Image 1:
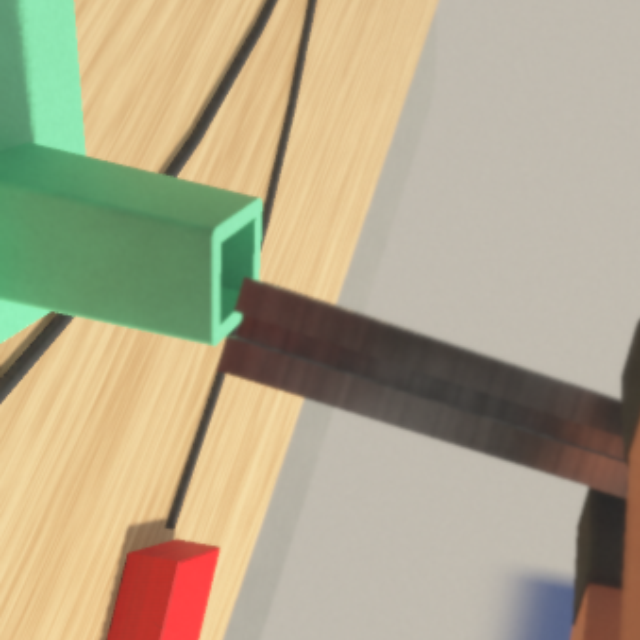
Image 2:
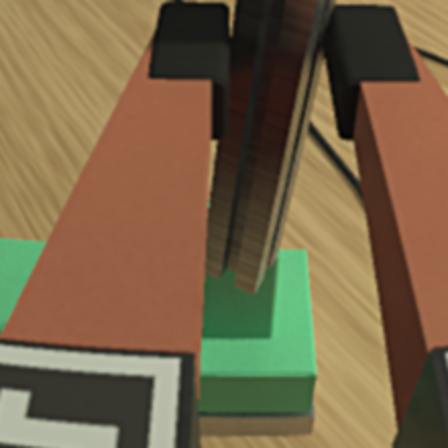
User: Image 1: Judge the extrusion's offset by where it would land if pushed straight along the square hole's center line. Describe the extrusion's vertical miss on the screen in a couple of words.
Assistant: Too far down

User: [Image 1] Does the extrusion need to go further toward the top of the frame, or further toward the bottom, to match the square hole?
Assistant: Further toward the top

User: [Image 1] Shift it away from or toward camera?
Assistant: Away

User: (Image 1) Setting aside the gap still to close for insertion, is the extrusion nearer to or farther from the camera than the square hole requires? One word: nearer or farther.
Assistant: nearer

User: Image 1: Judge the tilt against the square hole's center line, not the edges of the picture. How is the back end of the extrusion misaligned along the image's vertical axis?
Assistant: Tilted down

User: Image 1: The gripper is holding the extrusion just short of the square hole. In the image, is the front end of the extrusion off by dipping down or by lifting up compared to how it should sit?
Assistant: up
